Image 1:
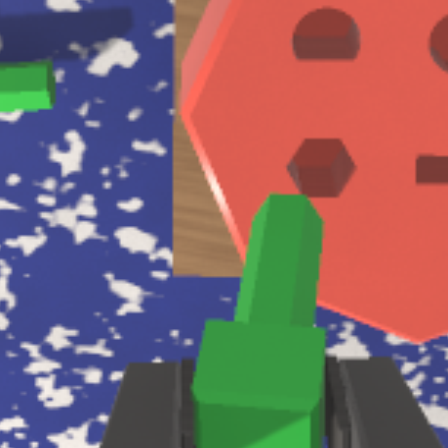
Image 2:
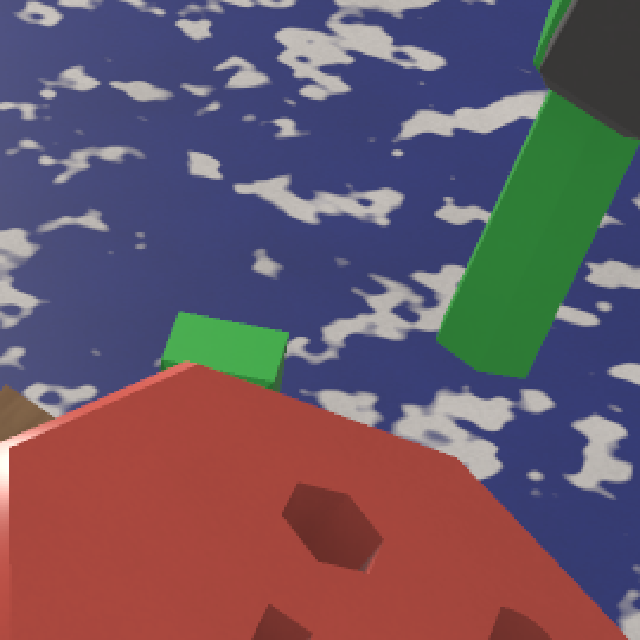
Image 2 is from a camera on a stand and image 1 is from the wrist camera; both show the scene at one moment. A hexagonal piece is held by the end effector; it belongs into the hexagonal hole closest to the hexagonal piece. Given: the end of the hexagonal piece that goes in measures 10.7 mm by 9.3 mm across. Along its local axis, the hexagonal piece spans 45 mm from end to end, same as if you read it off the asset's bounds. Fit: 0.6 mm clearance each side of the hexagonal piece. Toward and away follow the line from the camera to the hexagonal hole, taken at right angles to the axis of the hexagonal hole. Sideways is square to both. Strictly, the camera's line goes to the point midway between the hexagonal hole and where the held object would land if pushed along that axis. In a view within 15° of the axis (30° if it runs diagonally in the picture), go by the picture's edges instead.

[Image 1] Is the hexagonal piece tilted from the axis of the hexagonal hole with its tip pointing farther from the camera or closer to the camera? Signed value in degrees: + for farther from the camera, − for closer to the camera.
-9.4
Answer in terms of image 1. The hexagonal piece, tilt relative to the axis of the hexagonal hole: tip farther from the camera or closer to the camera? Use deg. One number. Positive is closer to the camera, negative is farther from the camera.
+9.4
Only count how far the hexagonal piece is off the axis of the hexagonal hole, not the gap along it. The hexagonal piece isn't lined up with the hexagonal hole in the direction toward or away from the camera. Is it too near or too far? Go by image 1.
Too near
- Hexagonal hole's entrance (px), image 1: (321, 168)
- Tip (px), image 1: (288, 220)
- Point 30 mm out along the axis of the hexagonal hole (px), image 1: (341, 251)
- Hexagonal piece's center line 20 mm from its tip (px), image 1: (275, 309)
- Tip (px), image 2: (483, 348)
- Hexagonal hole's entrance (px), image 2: (333, 527)
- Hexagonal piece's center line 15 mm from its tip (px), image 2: (545, 218)
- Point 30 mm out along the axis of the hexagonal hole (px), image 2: (495, 329)
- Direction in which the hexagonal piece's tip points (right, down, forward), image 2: [-0.30, 0.82, 0.49]
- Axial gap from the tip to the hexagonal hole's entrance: 2.28 cm
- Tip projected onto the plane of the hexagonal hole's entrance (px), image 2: (362, 495)
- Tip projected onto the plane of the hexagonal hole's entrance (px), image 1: (278, 160)
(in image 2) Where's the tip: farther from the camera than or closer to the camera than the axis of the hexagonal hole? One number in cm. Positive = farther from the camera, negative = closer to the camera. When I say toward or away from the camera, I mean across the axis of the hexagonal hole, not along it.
+0.73
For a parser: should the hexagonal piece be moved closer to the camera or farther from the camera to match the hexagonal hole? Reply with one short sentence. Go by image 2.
It should be moved closer to the camera.
